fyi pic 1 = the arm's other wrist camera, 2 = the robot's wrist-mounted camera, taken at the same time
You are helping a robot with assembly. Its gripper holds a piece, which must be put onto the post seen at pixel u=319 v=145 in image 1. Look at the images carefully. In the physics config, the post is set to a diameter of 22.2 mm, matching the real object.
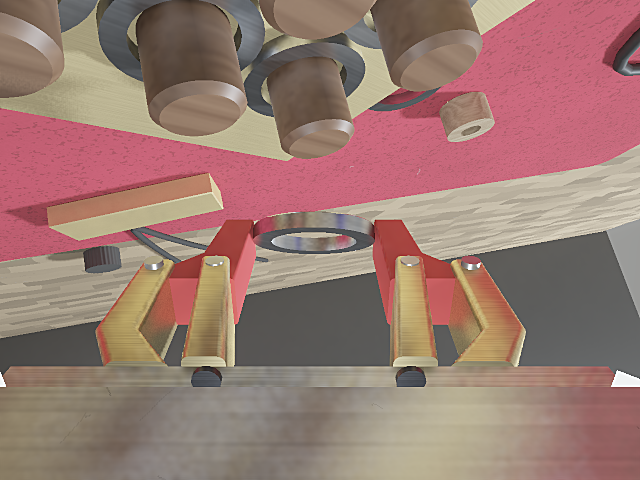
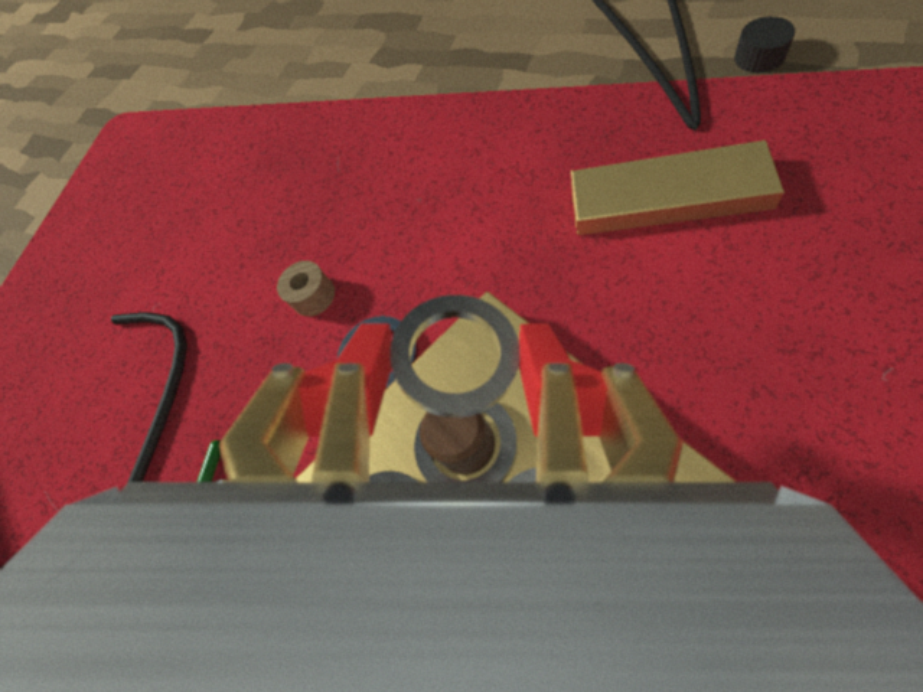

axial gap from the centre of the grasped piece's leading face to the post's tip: 2.01 cm
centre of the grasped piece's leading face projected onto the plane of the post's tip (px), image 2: (469, 380)
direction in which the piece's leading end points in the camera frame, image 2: [0.00, 0.43, 0.90]
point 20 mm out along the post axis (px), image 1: (335, 208)
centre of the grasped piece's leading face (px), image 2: (455, 356)
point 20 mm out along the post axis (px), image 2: (433, 408)
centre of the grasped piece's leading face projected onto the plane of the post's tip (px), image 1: (300, 169)
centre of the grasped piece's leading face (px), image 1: (314, 228)
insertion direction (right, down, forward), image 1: [-0.23, -0.95, 0.22]
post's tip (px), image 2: (450, 427)
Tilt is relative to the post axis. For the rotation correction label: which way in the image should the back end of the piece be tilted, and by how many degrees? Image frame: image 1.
Right, 13°
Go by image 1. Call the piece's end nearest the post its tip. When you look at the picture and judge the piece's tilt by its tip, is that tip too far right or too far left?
The tip is too far right.
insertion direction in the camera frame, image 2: [0.23, 0.42, 0.88]
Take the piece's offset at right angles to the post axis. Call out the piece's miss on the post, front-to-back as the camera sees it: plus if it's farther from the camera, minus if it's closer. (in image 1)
+15.3 mm
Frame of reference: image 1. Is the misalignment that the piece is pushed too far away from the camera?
Yes
